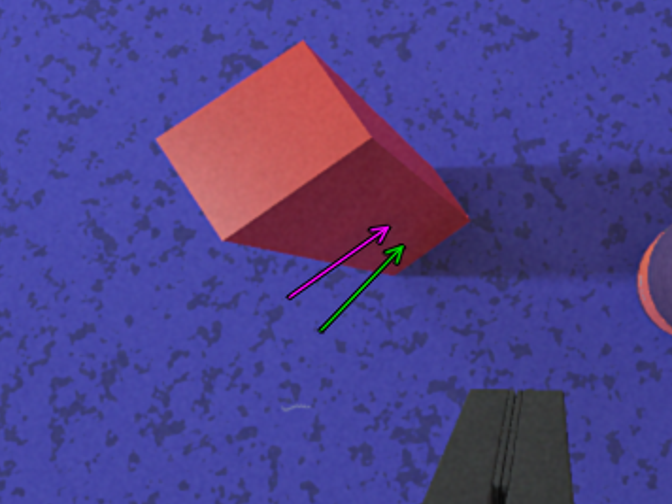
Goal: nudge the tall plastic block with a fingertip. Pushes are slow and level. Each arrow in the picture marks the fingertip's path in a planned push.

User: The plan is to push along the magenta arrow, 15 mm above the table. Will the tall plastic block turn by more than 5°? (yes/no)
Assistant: no

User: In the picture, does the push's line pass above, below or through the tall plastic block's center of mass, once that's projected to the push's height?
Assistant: Through it

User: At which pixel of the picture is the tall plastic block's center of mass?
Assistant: (361, 192)

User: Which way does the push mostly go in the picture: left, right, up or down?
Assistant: right

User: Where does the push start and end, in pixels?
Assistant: From (289, 297) to (387, 227)
